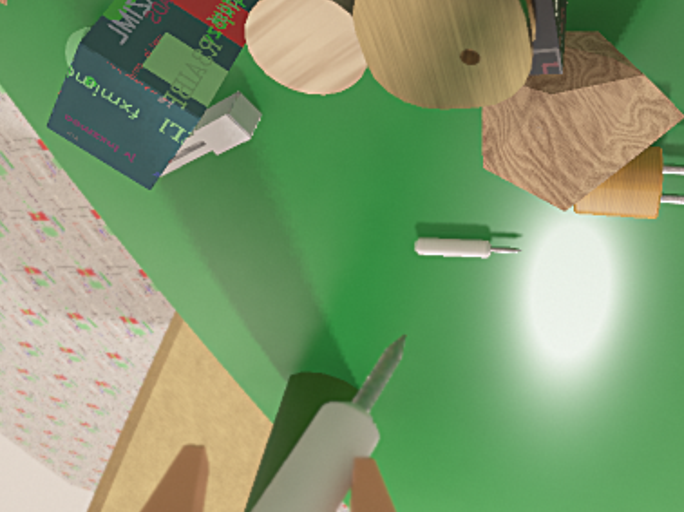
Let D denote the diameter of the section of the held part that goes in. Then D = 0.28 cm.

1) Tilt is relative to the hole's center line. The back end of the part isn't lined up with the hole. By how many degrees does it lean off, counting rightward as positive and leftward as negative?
-13°

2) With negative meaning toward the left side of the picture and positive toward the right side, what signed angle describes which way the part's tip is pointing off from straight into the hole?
+13°

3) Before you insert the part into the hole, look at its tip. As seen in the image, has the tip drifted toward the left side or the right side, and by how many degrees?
The right side, 13 degrees

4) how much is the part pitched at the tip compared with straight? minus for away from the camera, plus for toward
-9°

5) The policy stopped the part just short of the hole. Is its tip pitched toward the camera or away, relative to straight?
Its tip is pitched away from the camera.

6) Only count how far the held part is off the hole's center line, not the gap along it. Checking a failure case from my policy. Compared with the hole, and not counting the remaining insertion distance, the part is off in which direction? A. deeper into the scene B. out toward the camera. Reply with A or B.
B

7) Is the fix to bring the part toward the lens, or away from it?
Away from the lens, 3.6 mm.
